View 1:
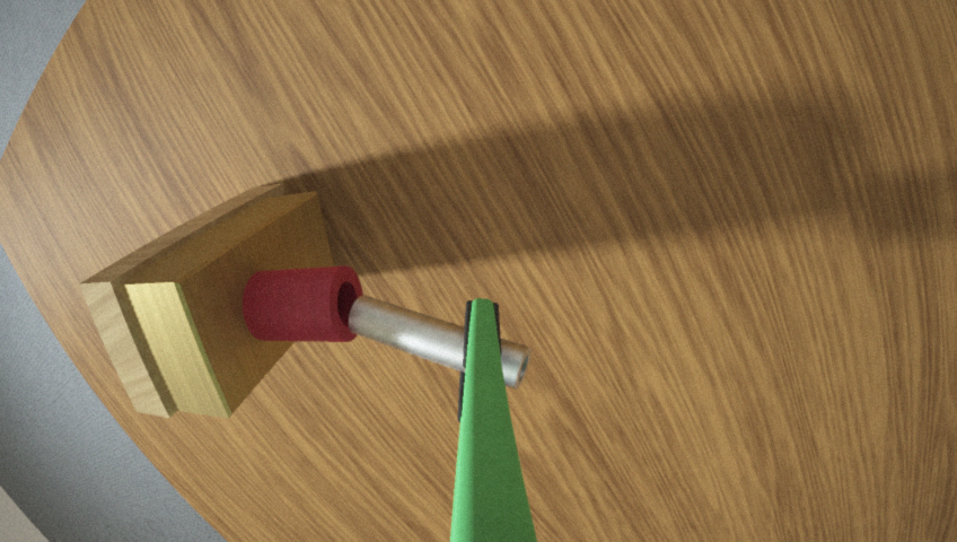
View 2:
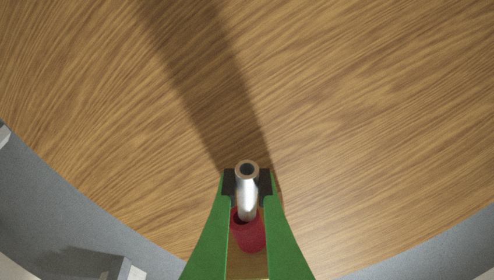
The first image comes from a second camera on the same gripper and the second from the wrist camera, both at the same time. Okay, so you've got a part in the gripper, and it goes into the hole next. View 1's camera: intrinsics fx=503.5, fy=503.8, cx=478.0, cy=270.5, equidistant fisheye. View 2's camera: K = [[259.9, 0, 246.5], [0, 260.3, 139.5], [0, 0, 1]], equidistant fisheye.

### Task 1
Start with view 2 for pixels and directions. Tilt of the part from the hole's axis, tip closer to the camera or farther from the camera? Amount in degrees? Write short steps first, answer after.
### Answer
Tip at (247, 213)
30 mm back along its center line: (247, 187)
If it were straight, that would be at (233, 177)
The difference has a component of 11.8 px closer to the camera
At about 1.42 px/mm, that's 11.8 / 1.42 = 8.3 mm
Its back end leans asin(8.3 / 30) = 16° that way, so its tip points farther from the camera
Final answer: 16° farther
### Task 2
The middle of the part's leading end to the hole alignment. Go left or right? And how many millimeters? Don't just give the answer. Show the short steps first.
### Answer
Tip at (247, 213), hole at (242, 216)
Gap along the axis ≈ 2.8 mm
Pushed straight in, it lands at (248, 215)
Its miss has a component of 5.2 px right
Scale that way ≈ 1.71 px/mm
Offset = 5.2 / 1.71 = 3.0 mm
Final answer: 3.0 mm left
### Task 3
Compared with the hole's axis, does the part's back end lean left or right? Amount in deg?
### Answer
8° right
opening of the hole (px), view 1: (347, 303)
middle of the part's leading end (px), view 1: (359, 314)
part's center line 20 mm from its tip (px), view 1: (426, 337)
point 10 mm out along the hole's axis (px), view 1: (382, 302)
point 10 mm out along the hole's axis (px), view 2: (238, 206)
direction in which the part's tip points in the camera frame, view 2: [0.00, 0.65, 0.76]
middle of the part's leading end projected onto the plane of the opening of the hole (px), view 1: (350, 314)
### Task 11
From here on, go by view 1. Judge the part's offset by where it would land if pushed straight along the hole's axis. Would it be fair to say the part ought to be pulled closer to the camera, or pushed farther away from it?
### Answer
pulled
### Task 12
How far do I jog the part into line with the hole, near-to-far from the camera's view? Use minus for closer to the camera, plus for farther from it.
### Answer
-1.6 mm
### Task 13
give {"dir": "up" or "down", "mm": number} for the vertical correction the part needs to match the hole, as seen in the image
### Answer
{"dir": "up", "mm": 2.8}
